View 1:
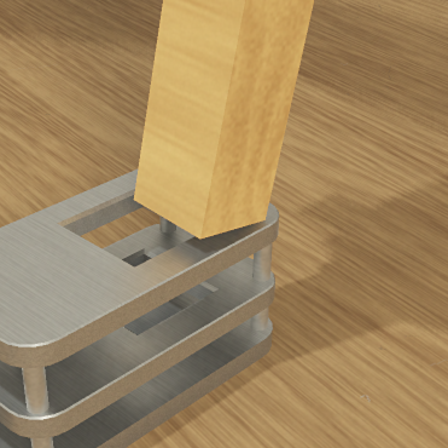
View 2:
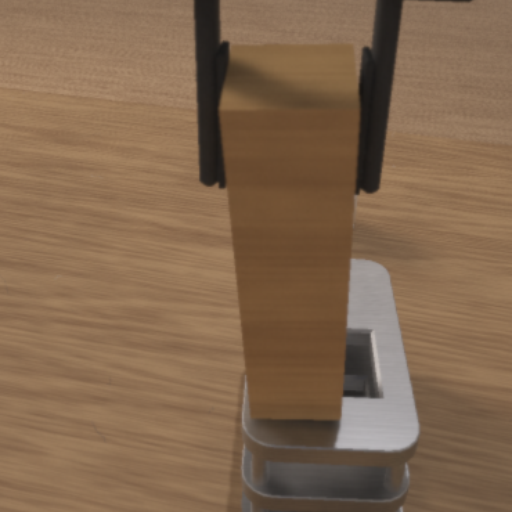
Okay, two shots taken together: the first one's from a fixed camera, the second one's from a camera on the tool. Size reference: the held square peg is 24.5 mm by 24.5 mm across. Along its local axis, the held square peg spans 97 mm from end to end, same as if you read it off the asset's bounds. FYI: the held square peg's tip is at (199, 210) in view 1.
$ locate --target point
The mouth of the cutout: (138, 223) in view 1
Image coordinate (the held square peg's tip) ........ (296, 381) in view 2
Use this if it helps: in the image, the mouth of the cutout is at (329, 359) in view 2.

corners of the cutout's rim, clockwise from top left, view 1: (62, 223), (141, 187), (214, 223), (134, 264)
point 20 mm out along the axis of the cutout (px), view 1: (136, 152)
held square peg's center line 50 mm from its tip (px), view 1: (235, 16)
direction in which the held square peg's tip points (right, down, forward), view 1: [-0.17, 0.86, 0.47]
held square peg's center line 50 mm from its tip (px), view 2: (294, 254)
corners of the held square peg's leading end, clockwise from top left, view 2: (256, 346), (338, 346), (341, 420), (250, 418)
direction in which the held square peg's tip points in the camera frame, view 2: [0.03, 0.75, 0.66]
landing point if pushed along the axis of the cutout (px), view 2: (295, 388)
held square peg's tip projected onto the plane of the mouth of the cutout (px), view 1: (199, 220)
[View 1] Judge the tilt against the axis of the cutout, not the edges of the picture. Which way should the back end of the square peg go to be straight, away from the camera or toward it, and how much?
Toward the camera, 5 degrees.
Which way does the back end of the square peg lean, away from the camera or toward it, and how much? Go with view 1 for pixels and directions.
Away from the camera, 5 degrees.
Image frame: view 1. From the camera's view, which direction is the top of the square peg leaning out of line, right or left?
Right
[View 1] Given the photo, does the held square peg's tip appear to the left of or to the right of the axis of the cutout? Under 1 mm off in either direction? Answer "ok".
right
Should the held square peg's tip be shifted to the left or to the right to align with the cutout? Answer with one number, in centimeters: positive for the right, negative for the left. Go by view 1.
-1.60
